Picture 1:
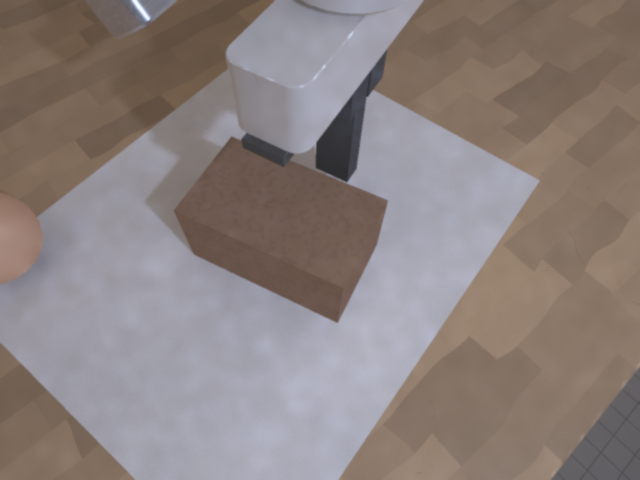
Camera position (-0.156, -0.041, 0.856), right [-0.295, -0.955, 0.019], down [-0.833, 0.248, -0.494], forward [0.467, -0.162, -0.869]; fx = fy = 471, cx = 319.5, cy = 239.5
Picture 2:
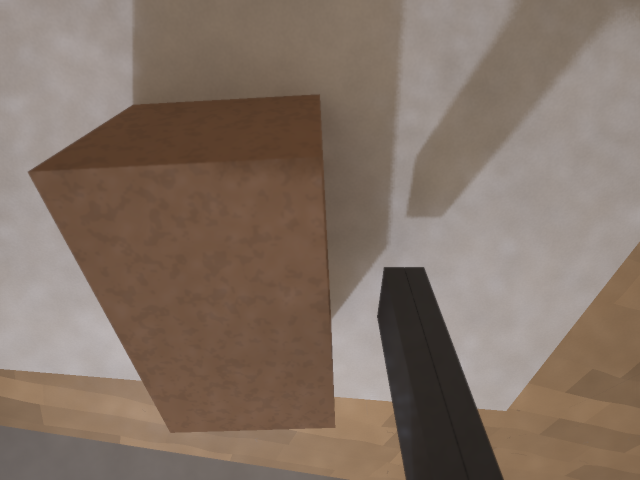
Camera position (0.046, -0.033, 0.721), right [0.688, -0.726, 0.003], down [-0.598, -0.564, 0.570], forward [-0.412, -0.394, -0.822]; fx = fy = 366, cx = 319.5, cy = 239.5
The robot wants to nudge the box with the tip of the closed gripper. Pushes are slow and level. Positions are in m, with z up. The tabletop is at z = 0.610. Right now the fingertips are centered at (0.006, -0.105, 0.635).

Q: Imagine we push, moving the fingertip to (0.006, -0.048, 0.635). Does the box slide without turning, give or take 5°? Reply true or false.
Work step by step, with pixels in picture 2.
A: The push goes from (398, 291) to (254, 175).
In picture 2, it goes mostly left.
The center of mass is at (239, 275). Projected to the push's height, it's at (238, 279).
The push's line passes above the center of mass.
Pushing left, above the center of mass, turns it counterclockwise.
Answer: false

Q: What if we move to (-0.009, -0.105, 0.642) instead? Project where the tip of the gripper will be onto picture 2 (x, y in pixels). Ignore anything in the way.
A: (367, 331)
